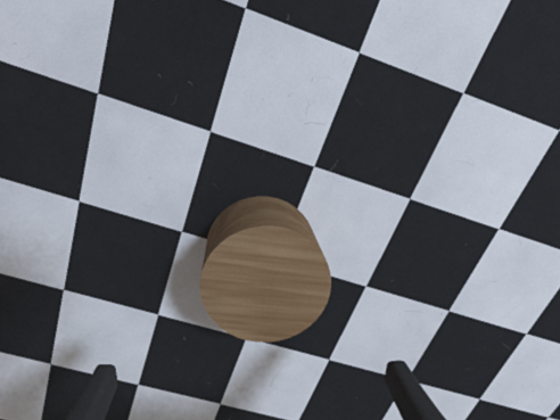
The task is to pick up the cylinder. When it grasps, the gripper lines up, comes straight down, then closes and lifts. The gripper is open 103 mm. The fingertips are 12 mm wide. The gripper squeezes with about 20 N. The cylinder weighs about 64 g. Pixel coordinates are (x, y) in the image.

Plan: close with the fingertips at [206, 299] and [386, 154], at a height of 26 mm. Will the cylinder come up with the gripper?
Yes.
